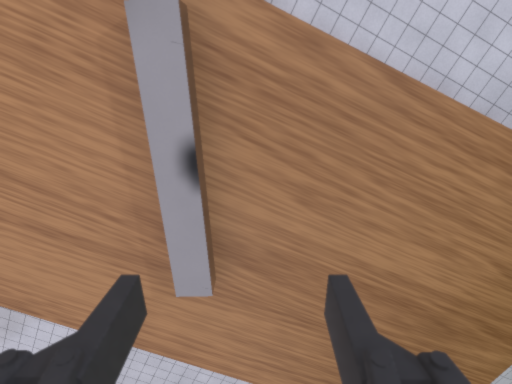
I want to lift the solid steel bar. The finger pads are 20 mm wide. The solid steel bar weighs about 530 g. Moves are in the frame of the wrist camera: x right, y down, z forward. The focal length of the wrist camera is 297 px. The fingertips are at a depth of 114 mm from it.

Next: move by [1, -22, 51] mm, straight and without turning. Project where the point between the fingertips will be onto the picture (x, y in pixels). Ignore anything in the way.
[242, 224]

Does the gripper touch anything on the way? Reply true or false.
false
